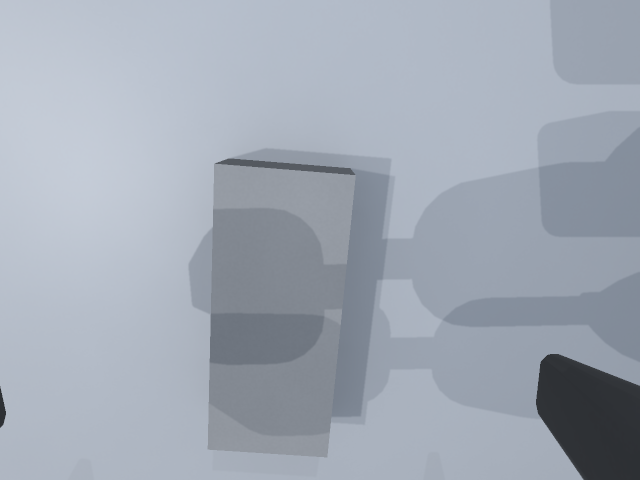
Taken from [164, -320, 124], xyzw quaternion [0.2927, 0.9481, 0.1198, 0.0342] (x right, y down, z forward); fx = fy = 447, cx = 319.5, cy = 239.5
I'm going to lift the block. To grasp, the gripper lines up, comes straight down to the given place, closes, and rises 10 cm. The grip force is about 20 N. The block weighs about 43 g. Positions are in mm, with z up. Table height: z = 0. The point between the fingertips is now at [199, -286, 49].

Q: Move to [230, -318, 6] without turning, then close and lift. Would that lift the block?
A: No
